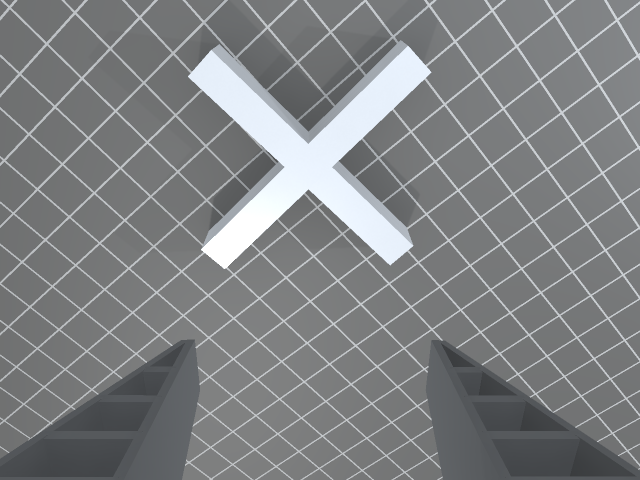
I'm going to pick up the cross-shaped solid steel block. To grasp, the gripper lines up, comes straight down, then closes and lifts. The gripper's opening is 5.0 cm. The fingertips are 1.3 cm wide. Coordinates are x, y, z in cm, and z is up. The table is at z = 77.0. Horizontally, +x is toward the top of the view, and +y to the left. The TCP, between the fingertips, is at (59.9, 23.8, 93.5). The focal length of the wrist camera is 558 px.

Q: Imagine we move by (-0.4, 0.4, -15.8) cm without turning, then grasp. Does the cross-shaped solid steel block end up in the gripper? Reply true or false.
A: true

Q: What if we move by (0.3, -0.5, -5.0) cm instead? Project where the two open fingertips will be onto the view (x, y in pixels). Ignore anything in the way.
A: (246, 248) and (416, 249)

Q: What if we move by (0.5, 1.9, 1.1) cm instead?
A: (84, 382) and (341, 383)

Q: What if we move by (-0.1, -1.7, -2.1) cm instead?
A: (280, 317) and (478, 317)

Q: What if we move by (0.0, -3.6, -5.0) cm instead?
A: (349, 258) and (517, 259)
